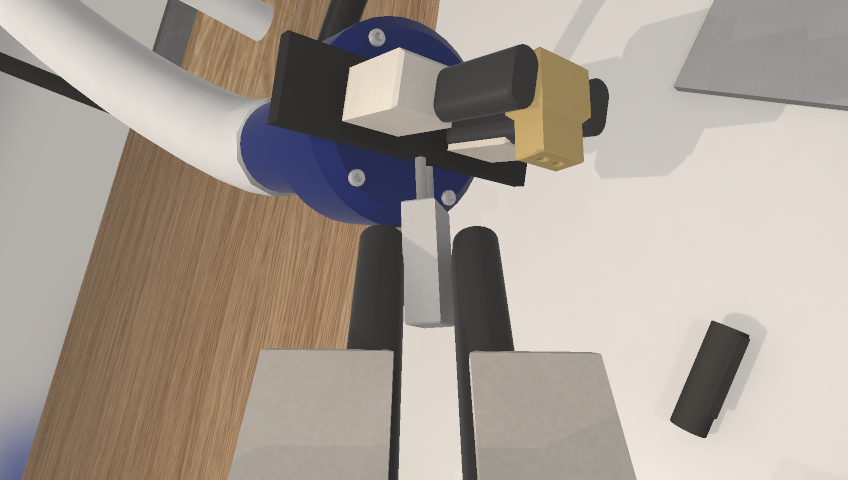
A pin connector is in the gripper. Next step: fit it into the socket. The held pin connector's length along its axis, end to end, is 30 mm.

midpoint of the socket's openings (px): (550, 161)
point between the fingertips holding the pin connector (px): (428, 250)
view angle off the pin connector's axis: 69°
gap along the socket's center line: 7 mm
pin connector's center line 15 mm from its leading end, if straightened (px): (423, 242)
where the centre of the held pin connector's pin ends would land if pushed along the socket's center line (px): (424, 126)
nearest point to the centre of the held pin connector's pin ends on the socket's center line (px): (551, 193)
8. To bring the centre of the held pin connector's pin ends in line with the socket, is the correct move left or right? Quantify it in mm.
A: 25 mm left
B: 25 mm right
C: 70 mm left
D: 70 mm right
B
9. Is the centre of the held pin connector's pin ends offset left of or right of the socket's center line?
left
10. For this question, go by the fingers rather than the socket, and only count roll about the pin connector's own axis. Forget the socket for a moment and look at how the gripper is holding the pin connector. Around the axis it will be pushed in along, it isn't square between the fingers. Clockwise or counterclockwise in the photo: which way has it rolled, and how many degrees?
counterclockwise, 17 degrees
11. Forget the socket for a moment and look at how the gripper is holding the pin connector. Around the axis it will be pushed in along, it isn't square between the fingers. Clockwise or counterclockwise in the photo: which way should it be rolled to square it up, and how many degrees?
clockwise, 17 degrees
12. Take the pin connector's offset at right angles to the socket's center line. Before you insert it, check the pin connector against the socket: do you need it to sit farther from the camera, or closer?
Farther
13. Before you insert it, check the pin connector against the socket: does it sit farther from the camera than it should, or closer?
Closer
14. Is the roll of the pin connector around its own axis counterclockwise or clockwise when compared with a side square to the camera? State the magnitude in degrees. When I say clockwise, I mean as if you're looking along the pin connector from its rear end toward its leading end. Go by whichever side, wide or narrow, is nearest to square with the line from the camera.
14° counterclockwise
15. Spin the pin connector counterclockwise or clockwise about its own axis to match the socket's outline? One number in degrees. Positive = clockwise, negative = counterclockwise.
-38
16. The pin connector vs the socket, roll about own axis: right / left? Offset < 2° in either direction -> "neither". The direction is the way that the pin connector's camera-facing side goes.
right
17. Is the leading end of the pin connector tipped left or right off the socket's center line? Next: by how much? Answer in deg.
3° left
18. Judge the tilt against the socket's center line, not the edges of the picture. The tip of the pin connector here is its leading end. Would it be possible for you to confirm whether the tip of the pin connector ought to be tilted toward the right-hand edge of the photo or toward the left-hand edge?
It ought to be tilted toward the right-hand edge.
